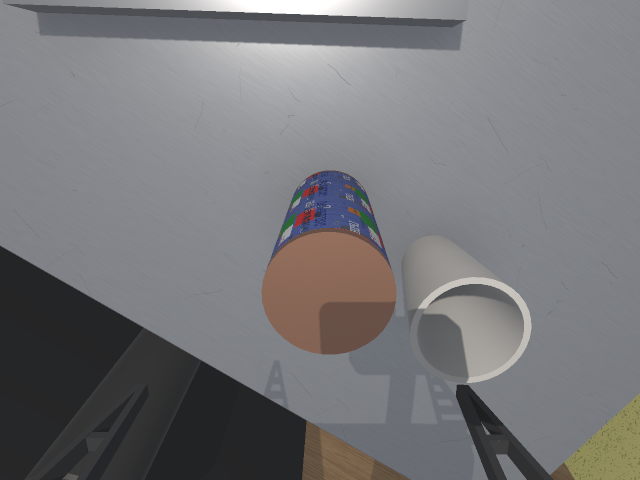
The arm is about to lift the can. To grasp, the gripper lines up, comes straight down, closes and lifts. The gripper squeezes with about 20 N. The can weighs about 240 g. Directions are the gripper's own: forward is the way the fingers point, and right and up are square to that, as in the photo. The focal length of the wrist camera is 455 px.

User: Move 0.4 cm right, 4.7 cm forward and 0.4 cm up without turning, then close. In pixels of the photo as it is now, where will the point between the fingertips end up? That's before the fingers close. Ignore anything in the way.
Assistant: (318, 305)

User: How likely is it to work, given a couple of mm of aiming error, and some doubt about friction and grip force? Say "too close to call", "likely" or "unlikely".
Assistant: unlikely

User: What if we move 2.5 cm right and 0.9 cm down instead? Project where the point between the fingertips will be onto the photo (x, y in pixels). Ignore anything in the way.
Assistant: (384, 416)

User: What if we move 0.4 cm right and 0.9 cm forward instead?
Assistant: (316, 371)

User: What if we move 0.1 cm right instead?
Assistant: (302, 389)

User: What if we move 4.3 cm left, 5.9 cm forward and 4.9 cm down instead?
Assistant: (218, 398)

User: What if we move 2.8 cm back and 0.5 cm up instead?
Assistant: (292, 445)

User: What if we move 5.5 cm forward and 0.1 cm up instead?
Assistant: (309, 303)
